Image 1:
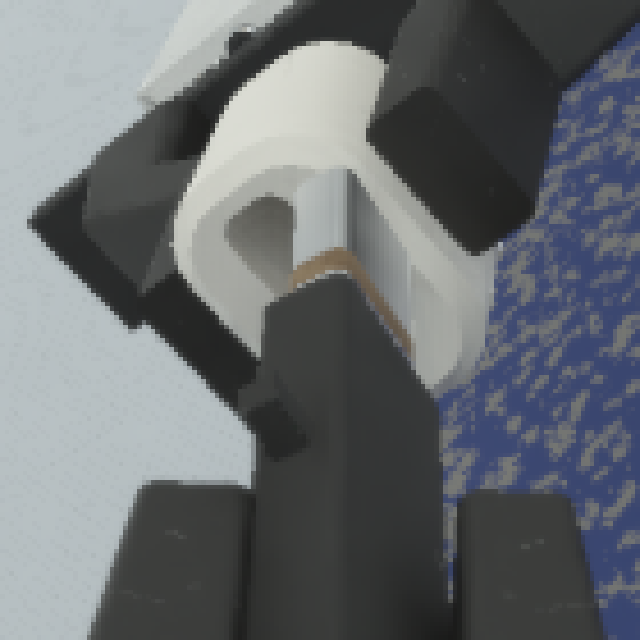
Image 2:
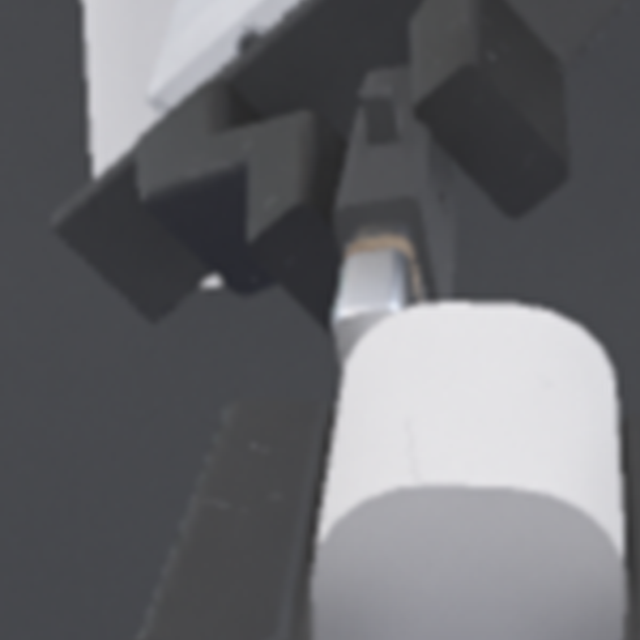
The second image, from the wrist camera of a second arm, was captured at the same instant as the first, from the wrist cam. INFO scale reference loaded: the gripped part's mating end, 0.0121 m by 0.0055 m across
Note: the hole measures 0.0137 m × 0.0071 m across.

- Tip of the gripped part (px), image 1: [353, 224]
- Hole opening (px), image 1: [295, 264]
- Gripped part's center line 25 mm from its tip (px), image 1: [352, 400]
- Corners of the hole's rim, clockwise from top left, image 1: [214, 230], [273, 185], [376, 297], [317, 340]
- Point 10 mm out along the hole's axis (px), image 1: [277, 317]
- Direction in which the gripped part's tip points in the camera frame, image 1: [-0.05, -0.59, 0.81]
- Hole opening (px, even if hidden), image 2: [480, 411]
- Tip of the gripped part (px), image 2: [379, 380]
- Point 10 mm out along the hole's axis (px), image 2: [483, 343]
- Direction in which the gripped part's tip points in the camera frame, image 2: [0.03, 0.35, -0.94]
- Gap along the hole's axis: 2.9 mm
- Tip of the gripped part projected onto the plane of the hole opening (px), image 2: [376, 400]
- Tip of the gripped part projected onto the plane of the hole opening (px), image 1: [358, 210]

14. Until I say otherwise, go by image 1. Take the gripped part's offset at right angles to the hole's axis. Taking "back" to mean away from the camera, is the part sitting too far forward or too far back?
too far forward

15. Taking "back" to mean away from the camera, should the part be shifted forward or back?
back

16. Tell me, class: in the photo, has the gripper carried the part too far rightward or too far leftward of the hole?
It has carried it too far rightward.

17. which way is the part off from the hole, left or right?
right

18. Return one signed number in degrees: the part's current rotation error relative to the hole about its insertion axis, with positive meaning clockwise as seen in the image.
11

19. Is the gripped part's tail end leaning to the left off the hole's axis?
No

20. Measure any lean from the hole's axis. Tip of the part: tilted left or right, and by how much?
Left by 9°

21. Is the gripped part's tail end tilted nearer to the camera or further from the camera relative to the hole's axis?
Further

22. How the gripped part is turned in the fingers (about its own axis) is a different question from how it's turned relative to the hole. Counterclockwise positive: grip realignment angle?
-31°

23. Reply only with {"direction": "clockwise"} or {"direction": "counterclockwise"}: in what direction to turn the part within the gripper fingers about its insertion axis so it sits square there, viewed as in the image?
{"direction": "clockwise"}
